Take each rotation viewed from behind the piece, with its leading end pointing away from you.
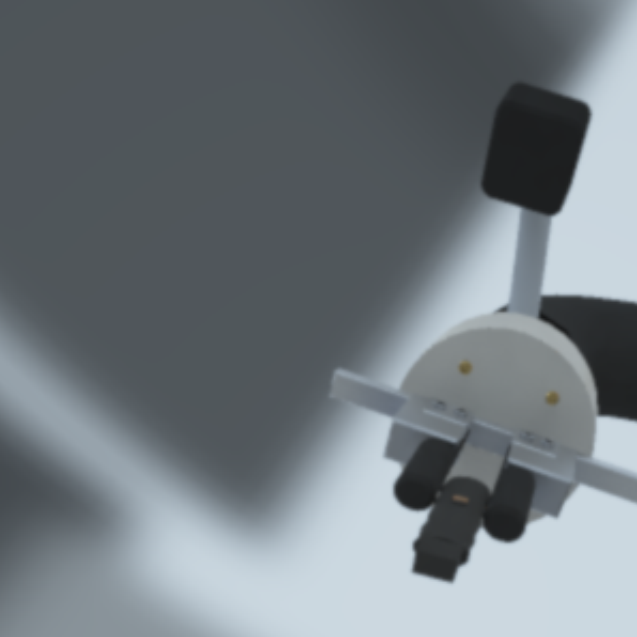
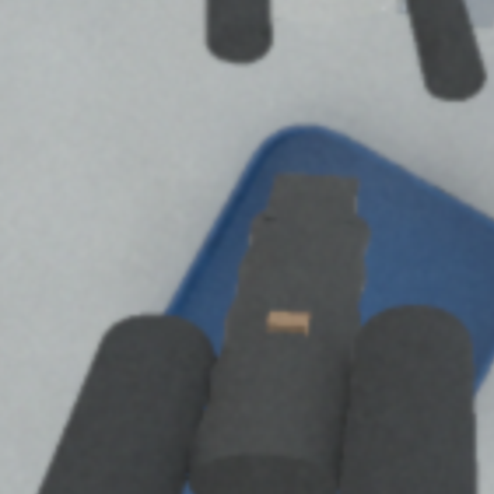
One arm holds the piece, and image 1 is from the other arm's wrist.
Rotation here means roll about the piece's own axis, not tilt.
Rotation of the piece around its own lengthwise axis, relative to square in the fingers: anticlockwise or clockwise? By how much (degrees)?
Clockwise, 5.7 deg
